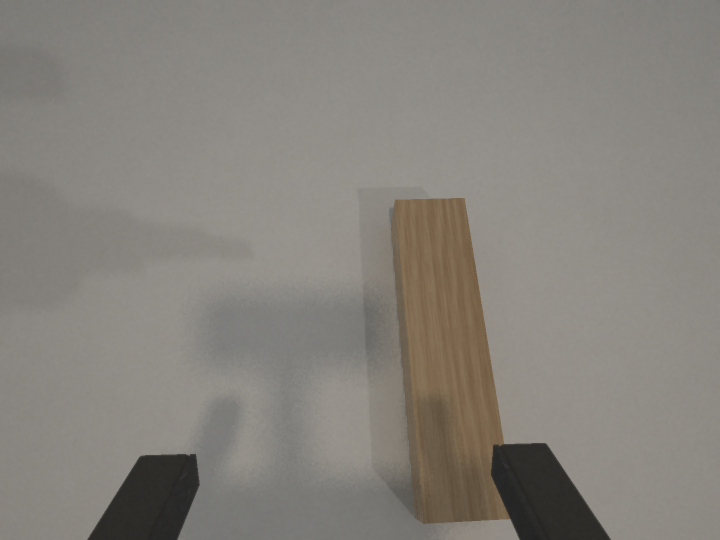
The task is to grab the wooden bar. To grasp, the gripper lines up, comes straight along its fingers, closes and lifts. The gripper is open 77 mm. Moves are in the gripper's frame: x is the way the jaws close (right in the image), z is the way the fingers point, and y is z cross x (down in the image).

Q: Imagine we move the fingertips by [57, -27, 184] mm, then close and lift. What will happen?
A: It's held firmly, and lifts cleanly.

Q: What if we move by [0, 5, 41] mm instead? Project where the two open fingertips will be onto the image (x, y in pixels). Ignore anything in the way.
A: [234, 401] and [454, 395]

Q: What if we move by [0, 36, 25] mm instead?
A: [231, 509] and [461, 501]

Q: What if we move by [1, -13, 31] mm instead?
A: [225, 365] and [467, 359]
